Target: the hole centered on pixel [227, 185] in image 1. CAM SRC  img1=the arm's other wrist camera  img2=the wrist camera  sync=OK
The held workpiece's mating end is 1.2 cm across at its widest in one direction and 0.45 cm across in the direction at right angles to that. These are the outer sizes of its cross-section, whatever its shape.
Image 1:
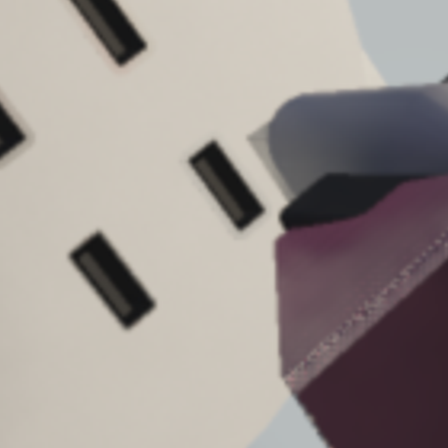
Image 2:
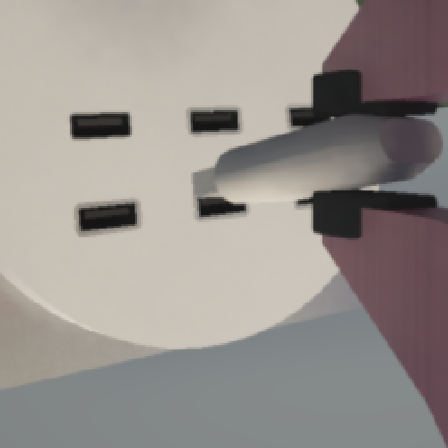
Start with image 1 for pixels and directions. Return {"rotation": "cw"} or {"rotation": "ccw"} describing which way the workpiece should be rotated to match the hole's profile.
{"rotation": "ccw"}

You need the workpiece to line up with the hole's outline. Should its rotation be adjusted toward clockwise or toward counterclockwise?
It should be adjusted toward counterclockwise.
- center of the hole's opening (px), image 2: (108, 216)
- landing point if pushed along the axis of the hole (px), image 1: (166, 167)
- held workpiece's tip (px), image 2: (222, 184)
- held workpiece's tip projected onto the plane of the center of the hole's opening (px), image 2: (138, 189)
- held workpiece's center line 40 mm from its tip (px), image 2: (367, 150)

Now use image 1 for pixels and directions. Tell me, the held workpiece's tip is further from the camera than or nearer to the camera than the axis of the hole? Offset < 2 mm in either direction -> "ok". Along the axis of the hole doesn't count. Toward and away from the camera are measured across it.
nearer

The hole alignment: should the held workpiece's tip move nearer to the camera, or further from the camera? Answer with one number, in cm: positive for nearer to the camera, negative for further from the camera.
-0.9

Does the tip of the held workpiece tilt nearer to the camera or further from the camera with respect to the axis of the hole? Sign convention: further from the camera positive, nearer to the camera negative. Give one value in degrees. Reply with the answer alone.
5

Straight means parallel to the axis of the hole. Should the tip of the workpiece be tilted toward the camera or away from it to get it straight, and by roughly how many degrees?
Toward the camera, 5°
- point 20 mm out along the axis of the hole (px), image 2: (145, 217)
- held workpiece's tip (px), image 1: (292, 172)
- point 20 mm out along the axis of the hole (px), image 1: (290, 190)
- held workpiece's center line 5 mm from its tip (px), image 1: (308, 174)
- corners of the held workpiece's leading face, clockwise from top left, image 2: (191, 172), (250, 171), (252, 195), (193, 197)
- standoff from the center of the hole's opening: 3.9 cm
